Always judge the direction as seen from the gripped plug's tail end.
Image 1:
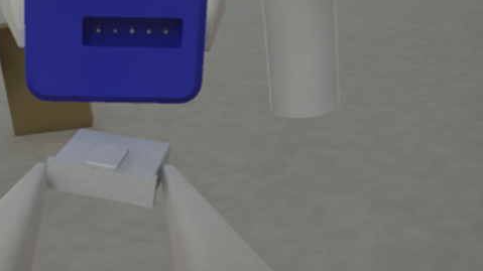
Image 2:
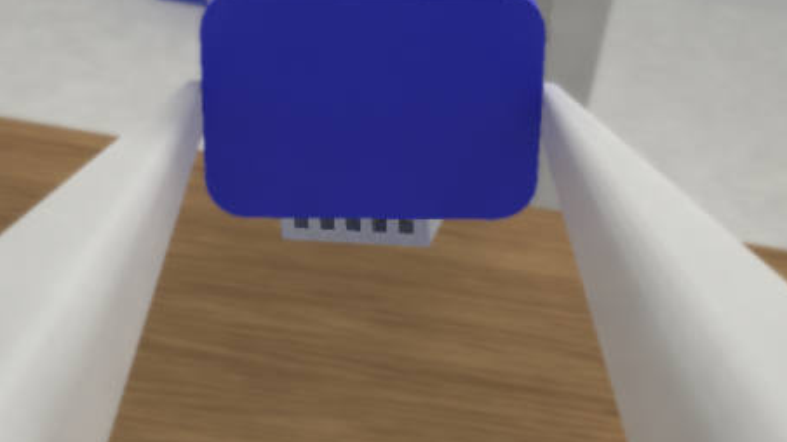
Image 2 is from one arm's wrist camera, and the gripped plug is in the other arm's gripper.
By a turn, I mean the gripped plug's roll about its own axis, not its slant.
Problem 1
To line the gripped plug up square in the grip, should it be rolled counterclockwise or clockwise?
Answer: Counterclockwise
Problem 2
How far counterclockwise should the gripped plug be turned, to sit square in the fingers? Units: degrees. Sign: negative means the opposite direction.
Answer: 4
